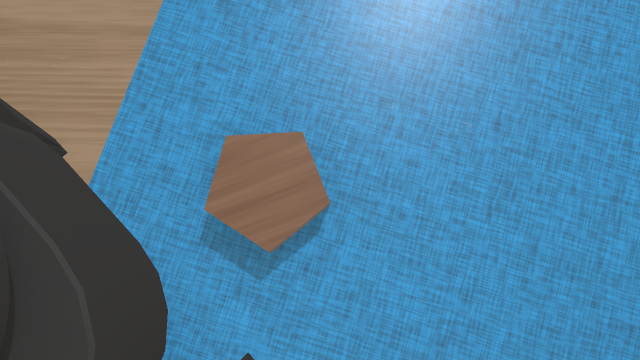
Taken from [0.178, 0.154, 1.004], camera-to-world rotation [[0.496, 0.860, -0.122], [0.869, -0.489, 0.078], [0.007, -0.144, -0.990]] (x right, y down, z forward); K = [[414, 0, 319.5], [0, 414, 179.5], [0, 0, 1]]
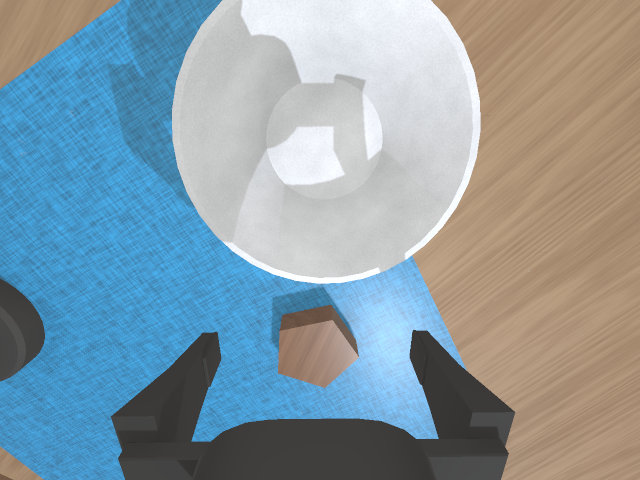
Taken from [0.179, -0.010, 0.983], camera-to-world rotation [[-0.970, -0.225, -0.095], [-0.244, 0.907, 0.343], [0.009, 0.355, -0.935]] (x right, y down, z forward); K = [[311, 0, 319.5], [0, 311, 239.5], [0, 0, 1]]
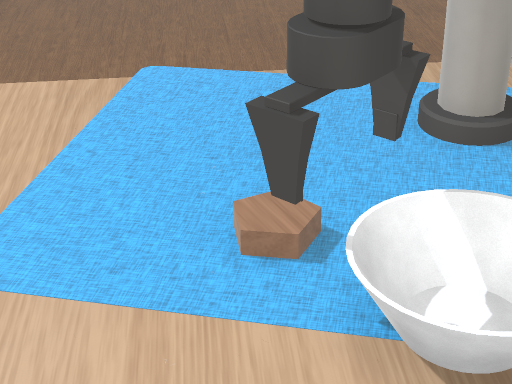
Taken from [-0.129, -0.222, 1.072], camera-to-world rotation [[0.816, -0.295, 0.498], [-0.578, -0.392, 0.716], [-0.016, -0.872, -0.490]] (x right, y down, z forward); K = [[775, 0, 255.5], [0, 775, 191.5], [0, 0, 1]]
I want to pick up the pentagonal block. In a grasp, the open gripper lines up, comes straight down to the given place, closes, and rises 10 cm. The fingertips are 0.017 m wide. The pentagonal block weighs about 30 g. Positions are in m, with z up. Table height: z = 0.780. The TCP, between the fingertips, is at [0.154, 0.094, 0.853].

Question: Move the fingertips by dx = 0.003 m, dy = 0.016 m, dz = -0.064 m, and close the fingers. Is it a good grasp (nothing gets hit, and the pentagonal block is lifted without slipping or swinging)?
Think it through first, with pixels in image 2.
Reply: Open fingertips: [238, 302] and [374, 301]
Their height above the table: 0.009 m
Way in: clear.
The fingers overlap it by 0.011 m from their tips.
They only catch its edge, so the first finger pushes it aside.
Answer: No
